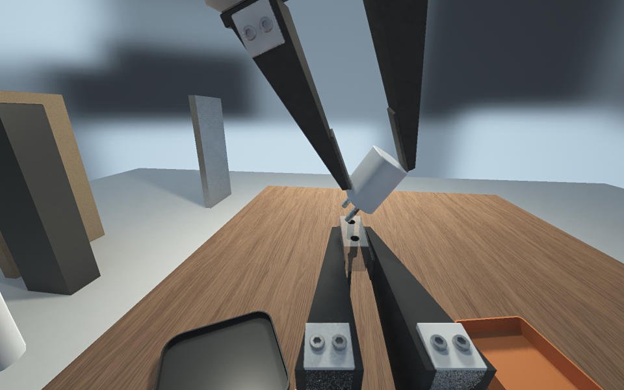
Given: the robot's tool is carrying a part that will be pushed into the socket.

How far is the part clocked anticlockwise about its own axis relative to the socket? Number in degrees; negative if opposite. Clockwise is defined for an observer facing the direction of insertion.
1
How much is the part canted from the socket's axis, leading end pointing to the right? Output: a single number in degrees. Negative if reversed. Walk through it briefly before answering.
Leading end at [344, 213]
50 mm back along its center line: [389, 158]
If it were straight, that would be at [348, 148]
The difference has a component of 42.2 px to the right
At about 1.58 px/mm, that's 42.2 / 1.58 = 26.7 mm
Its rear end leans asin(26.7 / 50) = 32° that way, so its leading end points to the left
Final answer: -32
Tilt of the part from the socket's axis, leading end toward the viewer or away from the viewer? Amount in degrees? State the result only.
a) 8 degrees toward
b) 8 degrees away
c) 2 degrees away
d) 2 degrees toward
a
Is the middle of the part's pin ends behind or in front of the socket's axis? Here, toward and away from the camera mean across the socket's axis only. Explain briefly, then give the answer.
Leading end at [344, 213], socket at [352, 229]
Gap along the axis ≈ 6.8 mm
Pushed straight in, it lands at [344, 220]
Its miss has a component of 8.0 px away from the viewer
Scale that way ≈ 0.81 px/mm
Offset = 8.0 / 0.81 = 9.9 mm
Final answer: behind
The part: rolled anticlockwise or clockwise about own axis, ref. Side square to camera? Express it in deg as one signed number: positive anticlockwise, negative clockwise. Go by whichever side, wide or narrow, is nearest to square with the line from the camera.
26
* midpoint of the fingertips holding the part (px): [375, 175]
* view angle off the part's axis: 68 degrees
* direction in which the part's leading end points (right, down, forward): [-0.53, 0.75, 0.40]
